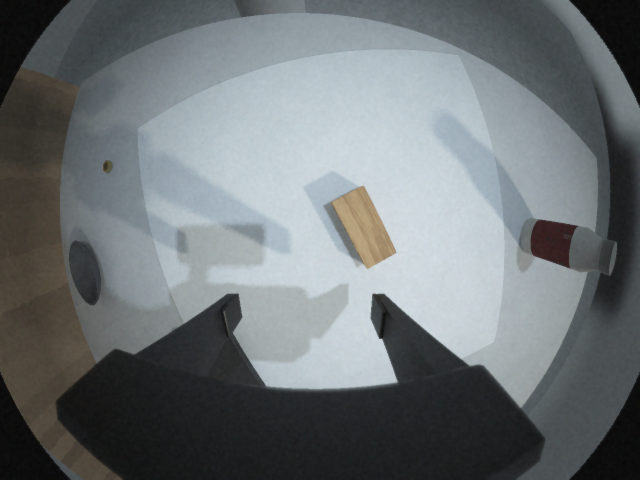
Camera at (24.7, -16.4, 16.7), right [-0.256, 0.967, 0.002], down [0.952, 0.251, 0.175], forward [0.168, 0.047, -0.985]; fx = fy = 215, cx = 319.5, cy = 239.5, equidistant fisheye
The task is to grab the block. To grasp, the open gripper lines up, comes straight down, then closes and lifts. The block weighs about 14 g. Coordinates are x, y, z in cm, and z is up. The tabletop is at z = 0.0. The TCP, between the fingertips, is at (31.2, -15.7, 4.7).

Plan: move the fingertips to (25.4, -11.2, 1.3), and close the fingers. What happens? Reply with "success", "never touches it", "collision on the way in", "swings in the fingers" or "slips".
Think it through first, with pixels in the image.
Open fingertips: (329, 230) and (433, 229)
Their height above the table: 1.3 cm
Way in: clear.
The fingers overlap it by 0.4 cm from their tips.
Width at the pads: 2.9 cm
Once gripped, the pads press on it head-on.
Weight: about 14 g
Center of mass: (363, 227), 0.2 cm horizontally from the middle of where it's gripped
The pads can hold that.
Answer: success

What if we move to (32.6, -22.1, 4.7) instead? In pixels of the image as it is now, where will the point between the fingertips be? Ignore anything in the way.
(208, 298)

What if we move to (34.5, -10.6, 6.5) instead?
(366, 376)

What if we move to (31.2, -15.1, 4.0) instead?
(314, 305)

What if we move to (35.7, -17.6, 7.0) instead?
(257, 374)

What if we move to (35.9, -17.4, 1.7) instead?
(273, 333)
